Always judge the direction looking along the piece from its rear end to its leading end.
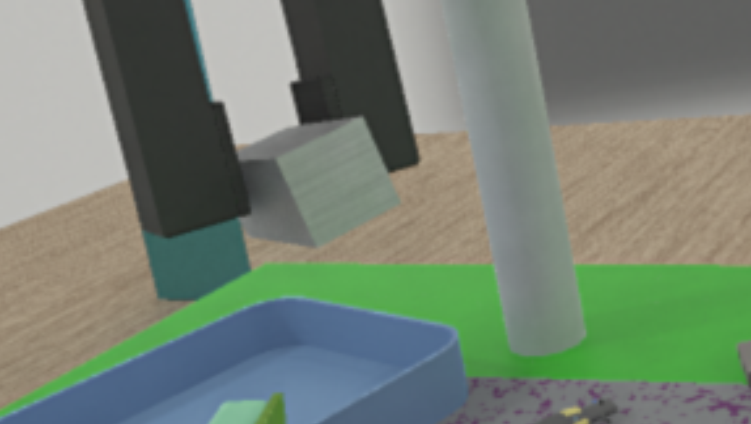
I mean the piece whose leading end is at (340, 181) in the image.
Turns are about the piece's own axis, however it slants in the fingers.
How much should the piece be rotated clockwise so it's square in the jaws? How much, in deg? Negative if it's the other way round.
-11
